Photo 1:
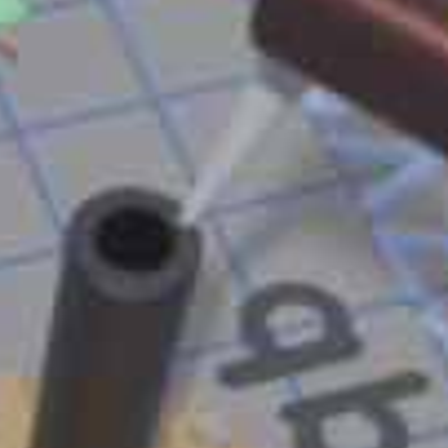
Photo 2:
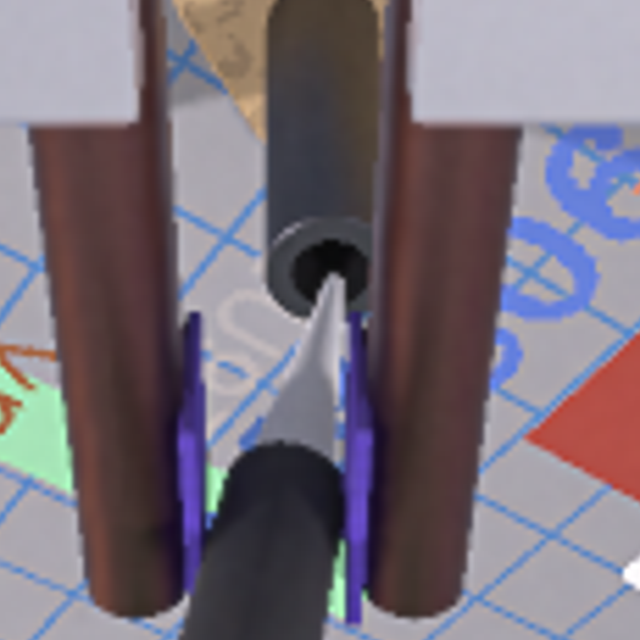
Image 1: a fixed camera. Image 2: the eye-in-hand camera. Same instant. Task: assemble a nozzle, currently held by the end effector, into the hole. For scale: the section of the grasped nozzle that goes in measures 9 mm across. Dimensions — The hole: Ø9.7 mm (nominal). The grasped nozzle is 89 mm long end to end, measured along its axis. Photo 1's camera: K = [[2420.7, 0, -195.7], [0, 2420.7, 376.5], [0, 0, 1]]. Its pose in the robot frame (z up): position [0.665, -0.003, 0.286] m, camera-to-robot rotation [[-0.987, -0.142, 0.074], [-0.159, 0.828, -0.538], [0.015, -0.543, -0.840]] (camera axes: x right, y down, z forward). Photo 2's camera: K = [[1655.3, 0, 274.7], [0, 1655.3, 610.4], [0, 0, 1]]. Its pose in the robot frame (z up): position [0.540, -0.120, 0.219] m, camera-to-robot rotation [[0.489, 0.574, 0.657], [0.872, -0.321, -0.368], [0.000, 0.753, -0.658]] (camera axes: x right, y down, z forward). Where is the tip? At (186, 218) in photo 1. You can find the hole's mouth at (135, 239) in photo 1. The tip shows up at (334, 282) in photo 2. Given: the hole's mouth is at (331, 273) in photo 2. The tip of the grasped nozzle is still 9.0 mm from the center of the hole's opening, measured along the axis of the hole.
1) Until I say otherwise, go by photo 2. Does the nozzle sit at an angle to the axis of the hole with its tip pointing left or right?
right
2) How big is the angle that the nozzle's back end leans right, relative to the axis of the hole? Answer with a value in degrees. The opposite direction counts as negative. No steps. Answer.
-7
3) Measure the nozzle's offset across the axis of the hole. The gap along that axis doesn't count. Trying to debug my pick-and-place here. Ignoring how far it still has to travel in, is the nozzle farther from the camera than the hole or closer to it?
Closer
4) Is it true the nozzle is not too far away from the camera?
Yes
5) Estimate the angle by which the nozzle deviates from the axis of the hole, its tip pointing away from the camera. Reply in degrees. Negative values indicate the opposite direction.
12
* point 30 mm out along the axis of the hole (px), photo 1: (171, 72)
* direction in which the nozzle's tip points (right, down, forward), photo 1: [-0.25, 0.51, 0.82]
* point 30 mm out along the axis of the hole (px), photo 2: (337, 446)
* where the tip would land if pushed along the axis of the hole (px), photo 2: (332, 234)
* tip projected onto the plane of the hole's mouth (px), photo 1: (175, 265)
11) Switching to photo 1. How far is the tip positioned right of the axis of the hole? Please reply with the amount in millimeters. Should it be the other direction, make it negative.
5
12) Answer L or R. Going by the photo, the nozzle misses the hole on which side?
R
